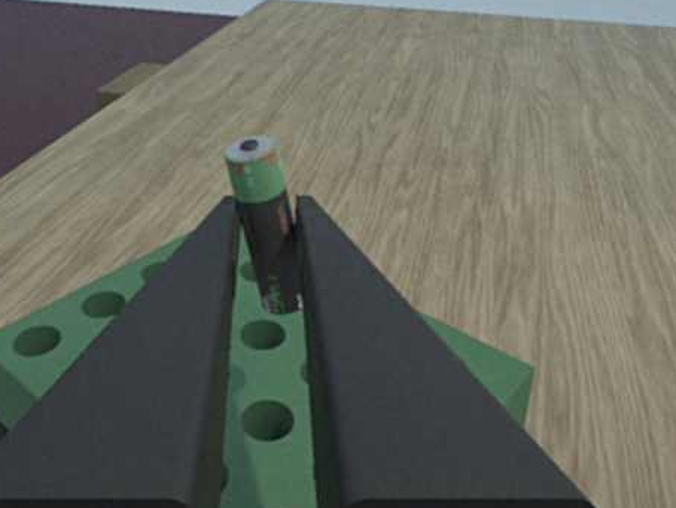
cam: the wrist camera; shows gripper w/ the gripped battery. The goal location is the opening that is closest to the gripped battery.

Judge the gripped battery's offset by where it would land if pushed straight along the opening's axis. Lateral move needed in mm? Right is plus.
-5 mm
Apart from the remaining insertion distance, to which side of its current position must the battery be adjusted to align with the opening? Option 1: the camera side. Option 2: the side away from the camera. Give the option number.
1
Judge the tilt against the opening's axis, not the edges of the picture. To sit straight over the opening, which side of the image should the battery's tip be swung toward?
Left
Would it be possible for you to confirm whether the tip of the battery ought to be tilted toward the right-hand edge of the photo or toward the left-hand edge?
It ought to be tilted toward the left-hand edge.
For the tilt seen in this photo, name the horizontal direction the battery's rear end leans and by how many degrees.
Left, 12°
